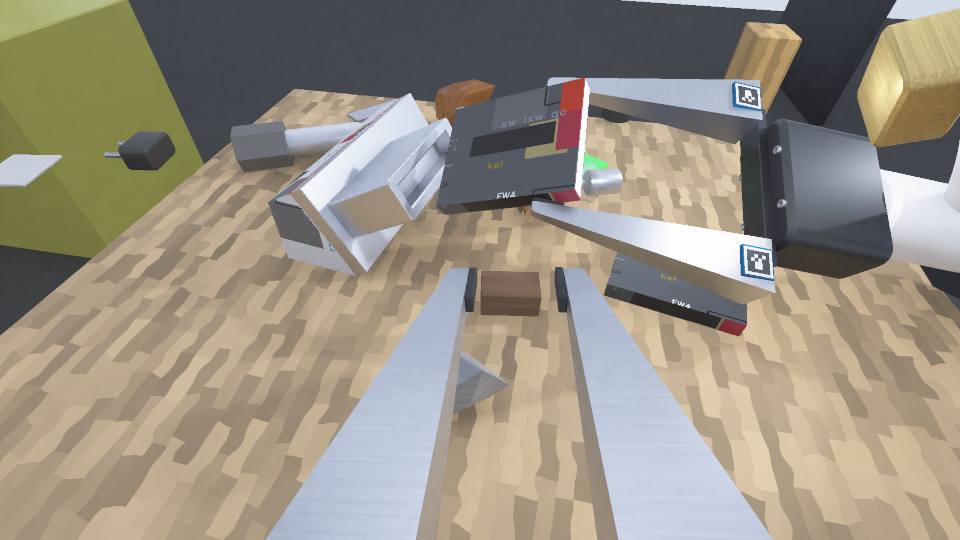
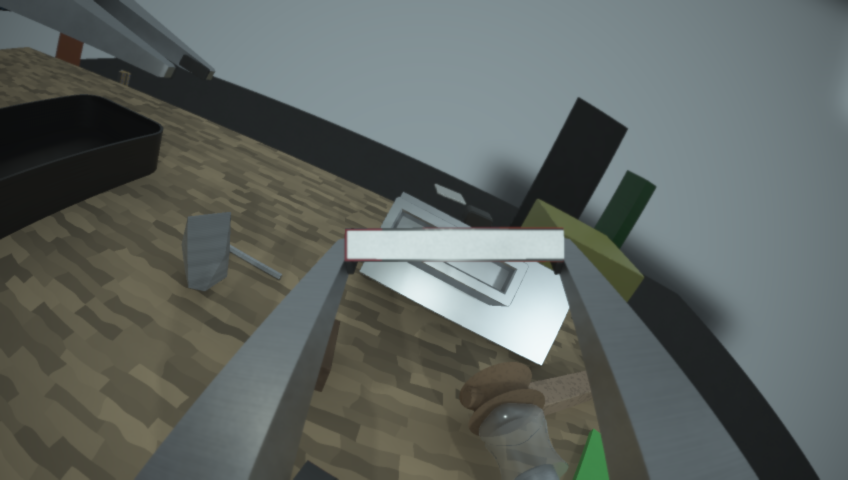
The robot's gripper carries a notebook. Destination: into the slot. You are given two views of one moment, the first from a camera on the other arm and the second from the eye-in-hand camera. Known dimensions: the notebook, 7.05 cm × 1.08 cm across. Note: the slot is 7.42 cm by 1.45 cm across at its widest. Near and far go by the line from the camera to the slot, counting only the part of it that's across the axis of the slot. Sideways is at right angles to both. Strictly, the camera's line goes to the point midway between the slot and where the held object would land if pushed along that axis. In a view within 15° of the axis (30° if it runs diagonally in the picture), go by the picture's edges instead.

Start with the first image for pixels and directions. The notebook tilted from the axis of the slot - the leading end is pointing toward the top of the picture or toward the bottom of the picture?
Up

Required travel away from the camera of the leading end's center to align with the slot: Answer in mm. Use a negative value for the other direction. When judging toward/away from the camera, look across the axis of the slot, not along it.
-0.2

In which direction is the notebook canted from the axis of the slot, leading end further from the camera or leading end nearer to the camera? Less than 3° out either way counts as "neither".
neither

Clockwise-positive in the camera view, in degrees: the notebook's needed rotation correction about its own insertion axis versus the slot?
28°

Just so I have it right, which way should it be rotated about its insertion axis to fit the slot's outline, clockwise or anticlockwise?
Clockwise
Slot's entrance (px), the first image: (431,164)
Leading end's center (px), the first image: (450,160)
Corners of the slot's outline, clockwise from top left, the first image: (447,129), (457,147), (412,206), (398,185)
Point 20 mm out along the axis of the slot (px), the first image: (456,155)
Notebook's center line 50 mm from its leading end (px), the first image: (525,147)
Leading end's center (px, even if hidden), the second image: (454,249)
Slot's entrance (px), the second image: (453,251)
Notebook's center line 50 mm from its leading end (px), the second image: (454,247)
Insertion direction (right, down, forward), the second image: [-0.01, 0.16, 0.99]
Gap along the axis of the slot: 14.8 mm
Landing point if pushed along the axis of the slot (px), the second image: (451,253)
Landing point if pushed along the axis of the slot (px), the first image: (432,167)

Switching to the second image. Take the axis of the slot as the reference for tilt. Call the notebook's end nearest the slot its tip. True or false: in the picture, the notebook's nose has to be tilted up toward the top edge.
False
